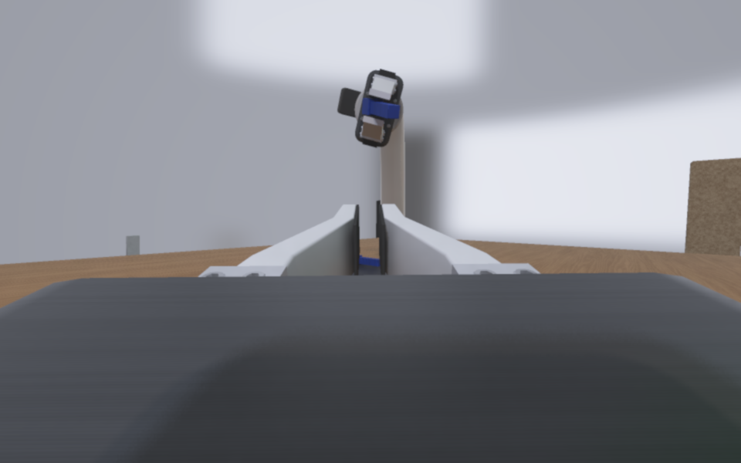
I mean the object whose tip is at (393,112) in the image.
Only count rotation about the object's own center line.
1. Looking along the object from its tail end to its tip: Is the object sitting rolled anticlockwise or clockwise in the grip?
Clockwise
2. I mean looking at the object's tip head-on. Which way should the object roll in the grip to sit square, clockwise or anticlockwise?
Clockwise
